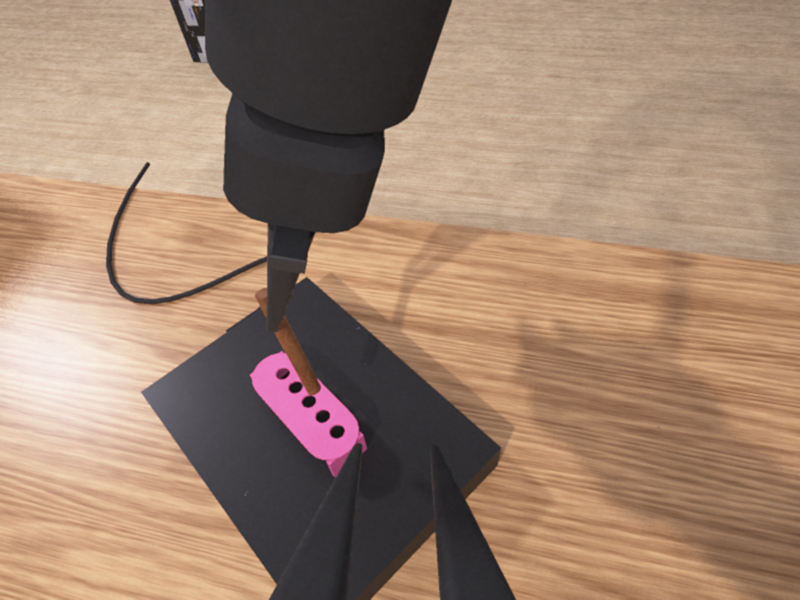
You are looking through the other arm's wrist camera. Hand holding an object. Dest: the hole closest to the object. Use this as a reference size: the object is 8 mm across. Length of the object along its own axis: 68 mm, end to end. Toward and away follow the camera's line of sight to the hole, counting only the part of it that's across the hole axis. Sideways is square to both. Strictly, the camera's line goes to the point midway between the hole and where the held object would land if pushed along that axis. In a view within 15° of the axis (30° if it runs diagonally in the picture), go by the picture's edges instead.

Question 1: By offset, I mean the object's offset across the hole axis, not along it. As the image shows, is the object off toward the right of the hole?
Yes
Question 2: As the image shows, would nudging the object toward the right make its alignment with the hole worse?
Yes
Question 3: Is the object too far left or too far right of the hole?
right
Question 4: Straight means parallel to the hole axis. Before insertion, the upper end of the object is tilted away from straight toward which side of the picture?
Left
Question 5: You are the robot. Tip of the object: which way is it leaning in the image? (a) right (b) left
a
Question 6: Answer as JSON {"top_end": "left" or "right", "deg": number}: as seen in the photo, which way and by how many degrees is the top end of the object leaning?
{"top_end": "left", "deg": 4}
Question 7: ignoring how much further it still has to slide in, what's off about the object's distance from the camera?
it's too far
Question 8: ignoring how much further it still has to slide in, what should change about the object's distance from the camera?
make it closer
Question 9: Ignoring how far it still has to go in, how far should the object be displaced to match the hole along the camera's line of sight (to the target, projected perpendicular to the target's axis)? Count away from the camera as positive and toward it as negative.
-1 mm
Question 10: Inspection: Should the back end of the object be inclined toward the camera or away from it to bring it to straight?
The back end should be inclined 16° toward the camera.
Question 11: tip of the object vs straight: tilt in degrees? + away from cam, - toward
-16°
